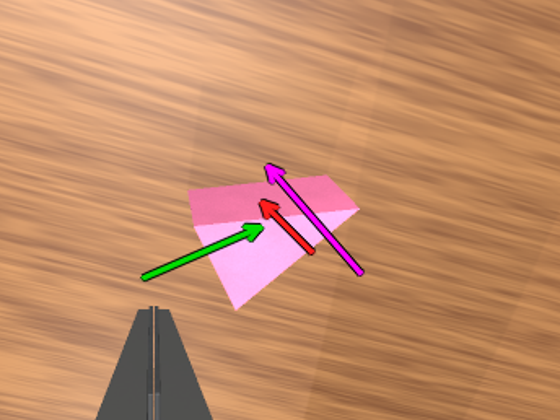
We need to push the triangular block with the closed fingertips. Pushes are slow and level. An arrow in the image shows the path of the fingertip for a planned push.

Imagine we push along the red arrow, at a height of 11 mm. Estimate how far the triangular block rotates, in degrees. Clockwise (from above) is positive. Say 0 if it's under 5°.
-45
